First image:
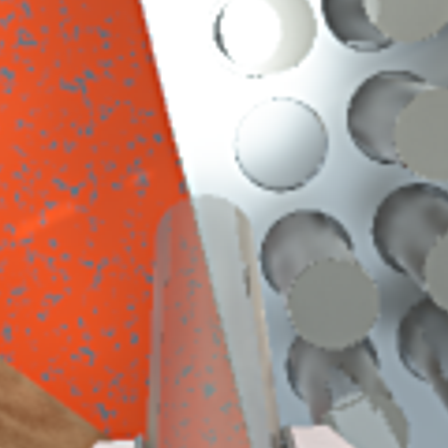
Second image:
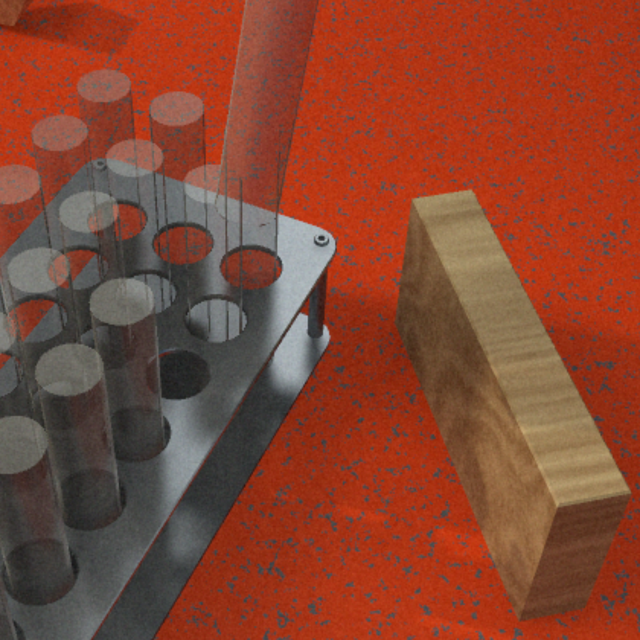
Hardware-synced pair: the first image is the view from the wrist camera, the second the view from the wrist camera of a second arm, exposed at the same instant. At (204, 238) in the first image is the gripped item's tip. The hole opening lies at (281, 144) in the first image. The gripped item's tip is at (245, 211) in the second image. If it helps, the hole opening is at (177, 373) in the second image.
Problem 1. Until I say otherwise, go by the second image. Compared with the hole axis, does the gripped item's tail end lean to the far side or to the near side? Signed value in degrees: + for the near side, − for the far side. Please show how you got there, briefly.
If it were straight, the gripped item would be seen about 47° from end-on
It's seen about 58° from end-on
Its tail end leans 58 - 47 = 11° to the far side, so its tip points to the near side
Answer: -11
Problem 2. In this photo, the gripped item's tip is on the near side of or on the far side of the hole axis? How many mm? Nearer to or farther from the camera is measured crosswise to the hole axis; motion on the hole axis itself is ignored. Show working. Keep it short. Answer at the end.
Tip at (245, 211), hole at (177, 373)
Gap along the axis ≈ 60.0 mm
Pushed straight in, it lands at (245, 380)
Its miss has a component of 9.4 px to the near side
Scale that way ≈ 2.94 px/mm
Offset = 9.4 / 2.94 = 3.2 mm
Answer: near side, 3.2 mm
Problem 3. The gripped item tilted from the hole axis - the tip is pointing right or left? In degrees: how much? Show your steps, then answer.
Tip at (245, 211)
30 mm back along its center line: (266, 91)
If it were straight, that would be at (246, 104)
The difference has a component of 21.2 px right
At about 4.78 px/mm, that's 21.2 / 4.78 = 4.4 mm
Its tail end leans asin(4.4 / 30) = 8° that way, so its tip points left
Answer: left, 8°
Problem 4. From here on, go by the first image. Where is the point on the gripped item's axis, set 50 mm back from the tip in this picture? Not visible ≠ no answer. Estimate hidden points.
(212, 397)
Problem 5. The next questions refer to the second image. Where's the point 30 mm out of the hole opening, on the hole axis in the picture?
(172, 294)
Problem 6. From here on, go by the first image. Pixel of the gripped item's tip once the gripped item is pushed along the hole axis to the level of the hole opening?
(200, 194)
